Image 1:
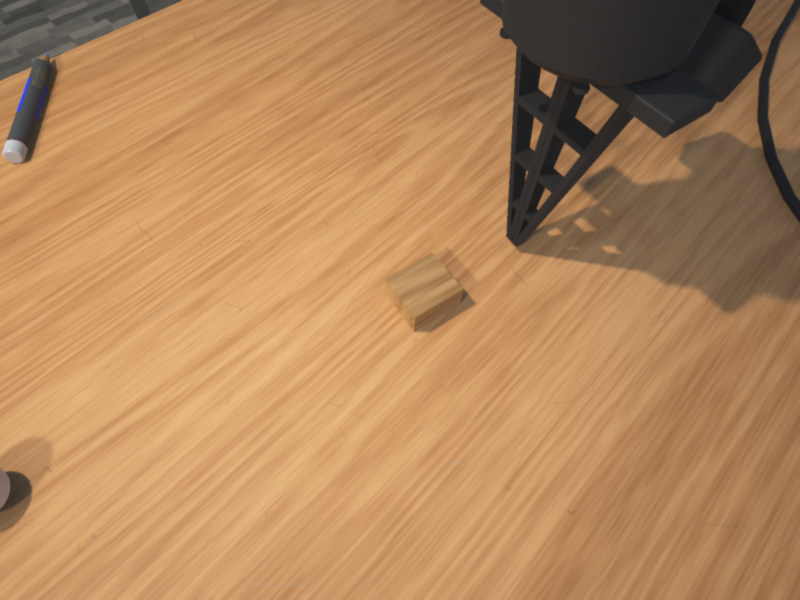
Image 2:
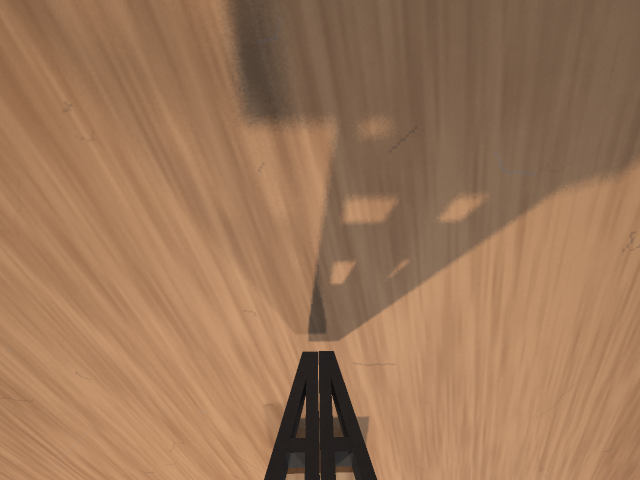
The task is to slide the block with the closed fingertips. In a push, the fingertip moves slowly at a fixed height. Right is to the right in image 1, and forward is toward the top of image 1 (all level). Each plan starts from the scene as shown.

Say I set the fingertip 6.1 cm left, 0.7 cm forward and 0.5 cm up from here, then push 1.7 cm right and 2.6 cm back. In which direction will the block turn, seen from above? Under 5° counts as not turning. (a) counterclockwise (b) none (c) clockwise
c

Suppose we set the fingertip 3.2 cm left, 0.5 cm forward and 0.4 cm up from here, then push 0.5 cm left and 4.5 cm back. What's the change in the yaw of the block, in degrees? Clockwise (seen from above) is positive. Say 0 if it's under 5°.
28

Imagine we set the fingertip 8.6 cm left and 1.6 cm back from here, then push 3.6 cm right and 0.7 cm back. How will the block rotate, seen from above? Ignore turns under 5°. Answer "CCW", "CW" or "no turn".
CW

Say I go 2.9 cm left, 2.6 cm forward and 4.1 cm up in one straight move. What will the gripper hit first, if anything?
Nothing

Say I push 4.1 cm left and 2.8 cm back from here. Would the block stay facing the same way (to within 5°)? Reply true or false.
true

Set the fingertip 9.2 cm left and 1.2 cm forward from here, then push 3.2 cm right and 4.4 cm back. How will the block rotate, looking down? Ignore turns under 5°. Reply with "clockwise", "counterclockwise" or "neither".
counterclockwise

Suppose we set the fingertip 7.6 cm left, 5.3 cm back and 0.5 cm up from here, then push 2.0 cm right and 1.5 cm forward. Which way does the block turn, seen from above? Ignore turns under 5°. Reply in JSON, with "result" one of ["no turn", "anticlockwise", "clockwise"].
{"result": "no turn"}

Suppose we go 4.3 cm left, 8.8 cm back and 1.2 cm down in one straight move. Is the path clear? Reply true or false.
false

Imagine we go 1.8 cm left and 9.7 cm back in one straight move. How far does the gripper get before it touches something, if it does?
All the way

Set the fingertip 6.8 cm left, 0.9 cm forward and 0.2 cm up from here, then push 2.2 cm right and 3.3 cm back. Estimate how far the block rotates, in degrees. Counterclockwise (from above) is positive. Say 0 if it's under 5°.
-23

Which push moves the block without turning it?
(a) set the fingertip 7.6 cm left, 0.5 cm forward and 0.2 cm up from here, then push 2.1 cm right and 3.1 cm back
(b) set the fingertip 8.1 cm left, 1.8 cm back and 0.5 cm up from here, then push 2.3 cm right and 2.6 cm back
(a)

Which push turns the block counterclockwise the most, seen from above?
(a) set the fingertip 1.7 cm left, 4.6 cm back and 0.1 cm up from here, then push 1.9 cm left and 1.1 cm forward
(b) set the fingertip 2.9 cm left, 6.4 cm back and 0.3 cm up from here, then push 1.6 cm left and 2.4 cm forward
(a)

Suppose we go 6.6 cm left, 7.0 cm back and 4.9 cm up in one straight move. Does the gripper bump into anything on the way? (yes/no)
no
